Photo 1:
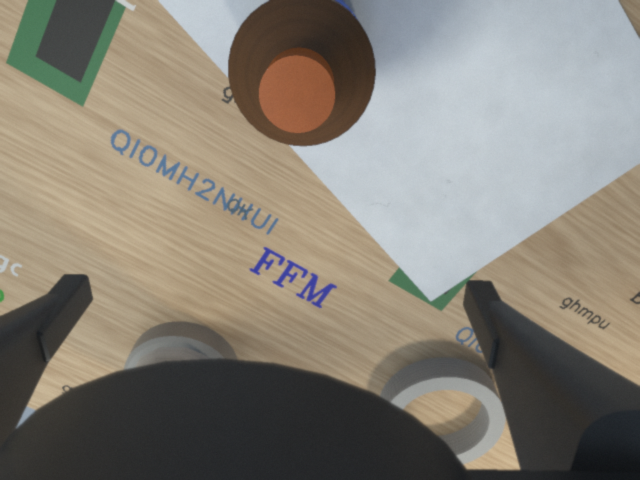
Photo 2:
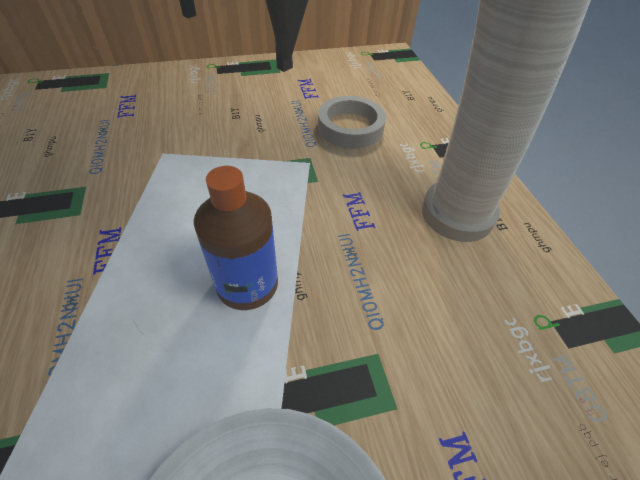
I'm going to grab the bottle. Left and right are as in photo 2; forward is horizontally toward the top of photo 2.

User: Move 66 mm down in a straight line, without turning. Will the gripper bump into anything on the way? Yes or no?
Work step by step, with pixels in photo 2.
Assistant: Path of the gripper's tip: (233, 40) to (246, 133)
Height above the table: 243 mm to 176 mm
Nothing is in the way.
Answer: No
